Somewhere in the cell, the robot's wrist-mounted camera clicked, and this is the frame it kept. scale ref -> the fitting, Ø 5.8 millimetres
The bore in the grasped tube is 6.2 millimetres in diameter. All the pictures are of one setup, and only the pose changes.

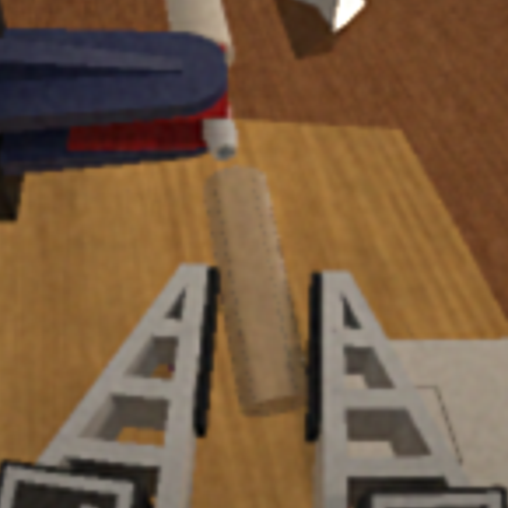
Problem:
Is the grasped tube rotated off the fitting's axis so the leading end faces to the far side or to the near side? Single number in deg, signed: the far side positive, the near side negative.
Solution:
-6

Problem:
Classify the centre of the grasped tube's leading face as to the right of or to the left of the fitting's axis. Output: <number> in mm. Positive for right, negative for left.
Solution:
+0.6

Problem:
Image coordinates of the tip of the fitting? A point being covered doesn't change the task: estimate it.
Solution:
(224, 152)

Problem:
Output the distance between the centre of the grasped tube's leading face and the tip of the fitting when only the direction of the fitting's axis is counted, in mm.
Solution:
9.6 mm

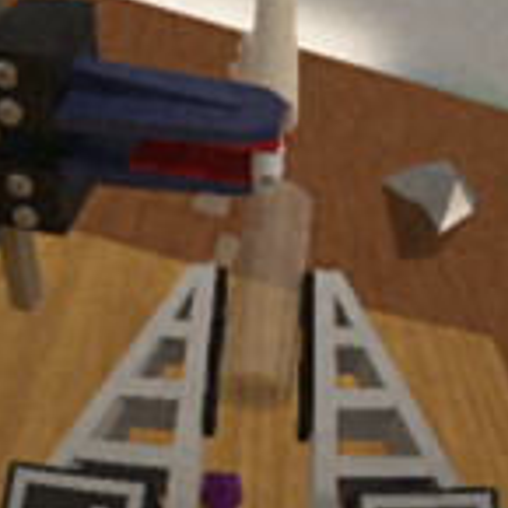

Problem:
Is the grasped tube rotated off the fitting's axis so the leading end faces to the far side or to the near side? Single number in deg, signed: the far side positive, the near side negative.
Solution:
-8

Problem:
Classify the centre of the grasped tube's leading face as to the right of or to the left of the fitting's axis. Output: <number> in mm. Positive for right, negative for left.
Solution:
+2.4

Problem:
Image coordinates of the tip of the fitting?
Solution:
(266, 183)

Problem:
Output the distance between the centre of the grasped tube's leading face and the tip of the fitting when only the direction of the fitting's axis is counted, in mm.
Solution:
11.2 mm
